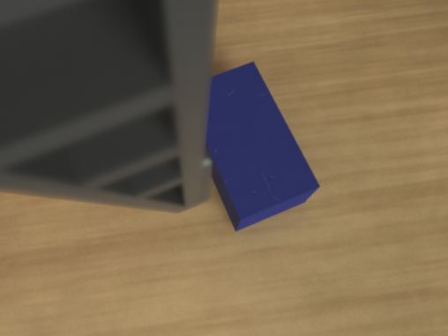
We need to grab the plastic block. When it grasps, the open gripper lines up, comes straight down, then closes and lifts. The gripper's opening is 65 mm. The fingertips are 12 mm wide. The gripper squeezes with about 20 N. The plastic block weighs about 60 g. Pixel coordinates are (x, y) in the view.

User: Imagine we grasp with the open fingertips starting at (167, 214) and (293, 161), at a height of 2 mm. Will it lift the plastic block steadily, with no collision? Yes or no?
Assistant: Yes
